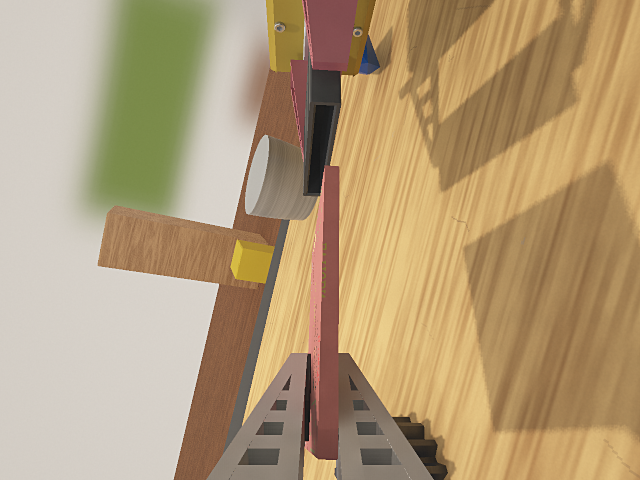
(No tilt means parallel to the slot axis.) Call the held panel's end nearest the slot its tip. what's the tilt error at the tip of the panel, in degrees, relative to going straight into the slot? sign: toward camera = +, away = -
-6°
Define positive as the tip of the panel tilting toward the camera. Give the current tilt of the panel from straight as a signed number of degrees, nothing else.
-6
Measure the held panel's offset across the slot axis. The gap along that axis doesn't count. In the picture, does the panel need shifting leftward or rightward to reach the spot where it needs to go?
It needs shifting leftward.
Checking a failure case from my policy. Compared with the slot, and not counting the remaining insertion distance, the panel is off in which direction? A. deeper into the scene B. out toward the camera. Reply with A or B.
B
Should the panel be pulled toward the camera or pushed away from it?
pushed
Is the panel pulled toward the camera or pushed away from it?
pulled
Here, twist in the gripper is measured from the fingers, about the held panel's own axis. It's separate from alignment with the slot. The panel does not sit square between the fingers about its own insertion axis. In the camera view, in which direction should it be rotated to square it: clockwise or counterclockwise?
Counterclockwise
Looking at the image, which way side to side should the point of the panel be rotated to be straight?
Left
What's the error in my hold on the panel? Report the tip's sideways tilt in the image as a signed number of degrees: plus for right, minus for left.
2°
